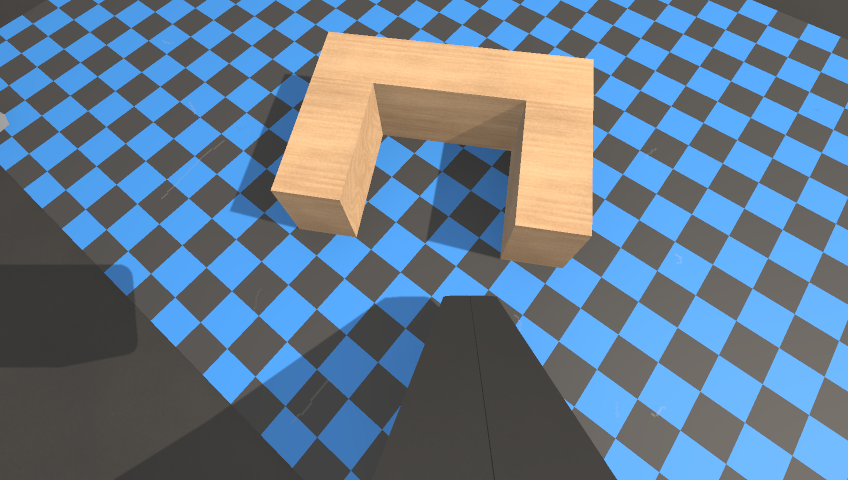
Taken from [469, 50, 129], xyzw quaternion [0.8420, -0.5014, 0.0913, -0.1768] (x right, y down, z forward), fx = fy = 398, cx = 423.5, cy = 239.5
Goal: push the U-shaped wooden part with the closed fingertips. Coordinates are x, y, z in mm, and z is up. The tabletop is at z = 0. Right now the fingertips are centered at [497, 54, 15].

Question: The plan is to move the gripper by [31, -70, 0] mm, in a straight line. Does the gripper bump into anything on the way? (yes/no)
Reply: no

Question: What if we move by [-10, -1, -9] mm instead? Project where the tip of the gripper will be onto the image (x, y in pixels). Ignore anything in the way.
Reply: [452, 344]

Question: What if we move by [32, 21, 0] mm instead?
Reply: [454, 192]

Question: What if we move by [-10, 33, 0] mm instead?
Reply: [353, 282]

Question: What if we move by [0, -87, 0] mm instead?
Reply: [789, 474]

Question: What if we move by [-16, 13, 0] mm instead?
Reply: [401, 332]

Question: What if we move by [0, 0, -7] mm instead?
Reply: [466, 312]
